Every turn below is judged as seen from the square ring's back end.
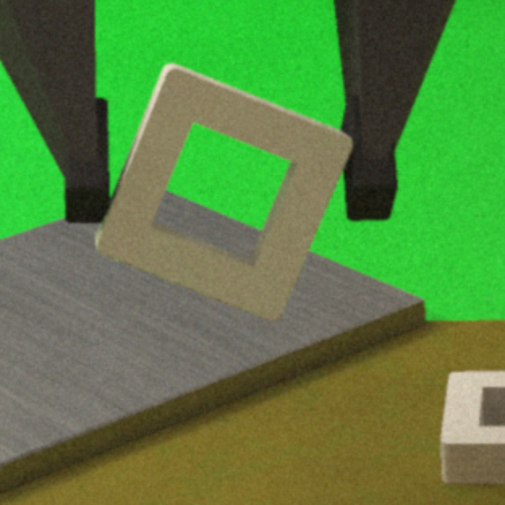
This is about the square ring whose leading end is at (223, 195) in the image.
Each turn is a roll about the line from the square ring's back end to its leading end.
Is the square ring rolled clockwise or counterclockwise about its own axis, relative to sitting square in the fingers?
counterclockwise
